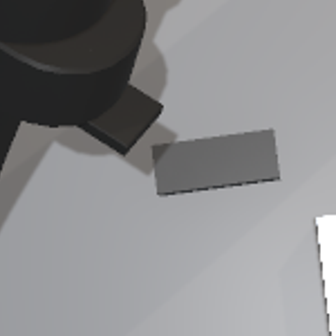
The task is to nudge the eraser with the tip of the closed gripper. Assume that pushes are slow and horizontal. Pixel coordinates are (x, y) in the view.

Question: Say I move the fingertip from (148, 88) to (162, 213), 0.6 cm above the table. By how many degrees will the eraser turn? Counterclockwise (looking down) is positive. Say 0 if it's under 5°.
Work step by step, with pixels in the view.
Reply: In the view, it goes mostly down.
The center of mass is at (216, 162).
The push's line passes left of the center of mass.
Pushing down, left of the center of mass, turns it counterclockwise.
Answer: 45
